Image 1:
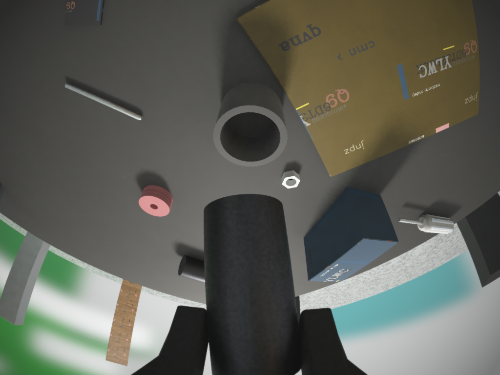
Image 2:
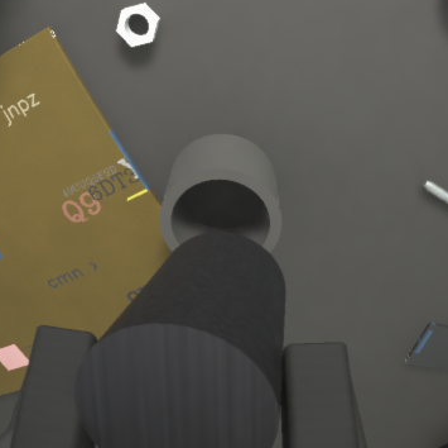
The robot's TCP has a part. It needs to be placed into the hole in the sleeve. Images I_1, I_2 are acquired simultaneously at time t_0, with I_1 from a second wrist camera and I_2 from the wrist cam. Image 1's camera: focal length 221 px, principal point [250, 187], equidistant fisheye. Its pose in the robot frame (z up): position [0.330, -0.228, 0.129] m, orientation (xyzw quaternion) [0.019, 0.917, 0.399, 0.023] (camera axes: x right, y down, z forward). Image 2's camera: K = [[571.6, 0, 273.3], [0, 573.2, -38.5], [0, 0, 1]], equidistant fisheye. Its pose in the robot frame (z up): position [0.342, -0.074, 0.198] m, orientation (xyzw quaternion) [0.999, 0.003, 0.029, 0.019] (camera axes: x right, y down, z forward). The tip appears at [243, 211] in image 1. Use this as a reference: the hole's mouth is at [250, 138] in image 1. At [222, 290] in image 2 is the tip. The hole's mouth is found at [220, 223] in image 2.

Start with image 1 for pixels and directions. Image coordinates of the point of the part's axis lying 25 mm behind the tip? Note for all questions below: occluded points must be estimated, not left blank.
[248, 275]
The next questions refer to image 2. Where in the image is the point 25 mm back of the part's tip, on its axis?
[207, 328]
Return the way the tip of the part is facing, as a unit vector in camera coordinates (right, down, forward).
[0.04, 0.23, 0.97]
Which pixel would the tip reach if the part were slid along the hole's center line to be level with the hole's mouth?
[225, 212]
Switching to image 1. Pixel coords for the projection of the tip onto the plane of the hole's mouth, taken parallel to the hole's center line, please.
[247, 144]
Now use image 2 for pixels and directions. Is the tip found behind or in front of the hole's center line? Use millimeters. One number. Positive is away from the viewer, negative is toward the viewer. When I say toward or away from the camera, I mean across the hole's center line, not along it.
-4.1
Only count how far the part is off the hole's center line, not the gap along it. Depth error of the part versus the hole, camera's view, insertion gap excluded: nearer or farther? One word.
nearer
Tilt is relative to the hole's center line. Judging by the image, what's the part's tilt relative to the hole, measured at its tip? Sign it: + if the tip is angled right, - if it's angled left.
6°
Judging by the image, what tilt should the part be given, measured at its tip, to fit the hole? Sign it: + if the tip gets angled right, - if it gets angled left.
-6°
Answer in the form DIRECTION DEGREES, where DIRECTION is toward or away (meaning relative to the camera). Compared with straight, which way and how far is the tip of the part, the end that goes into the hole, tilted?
away 15
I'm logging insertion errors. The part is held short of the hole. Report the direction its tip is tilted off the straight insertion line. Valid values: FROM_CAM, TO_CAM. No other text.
FROM_CAM
